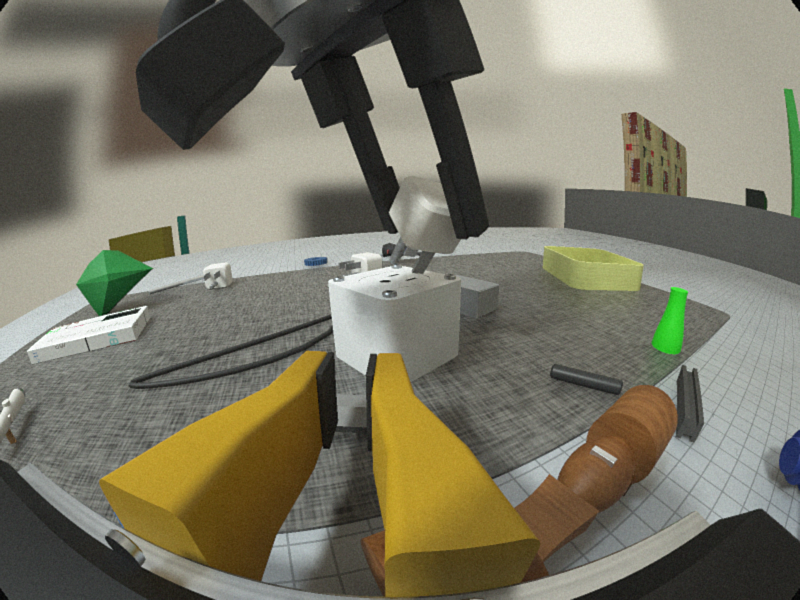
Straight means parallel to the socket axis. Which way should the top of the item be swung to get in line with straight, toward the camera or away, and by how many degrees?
Away from the camera, 27°
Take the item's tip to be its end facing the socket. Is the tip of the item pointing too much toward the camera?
No
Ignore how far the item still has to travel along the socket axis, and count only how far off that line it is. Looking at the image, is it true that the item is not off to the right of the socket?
No
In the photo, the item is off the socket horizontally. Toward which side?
The right side
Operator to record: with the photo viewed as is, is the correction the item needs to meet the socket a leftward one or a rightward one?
Leftward
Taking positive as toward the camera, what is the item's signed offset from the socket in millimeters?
-4.1 mm
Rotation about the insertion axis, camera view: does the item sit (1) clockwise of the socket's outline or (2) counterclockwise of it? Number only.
1
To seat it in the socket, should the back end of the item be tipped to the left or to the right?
left
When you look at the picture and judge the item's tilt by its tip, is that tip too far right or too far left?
The tip is too far left.
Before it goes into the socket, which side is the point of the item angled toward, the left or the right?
It's angled toward the left.
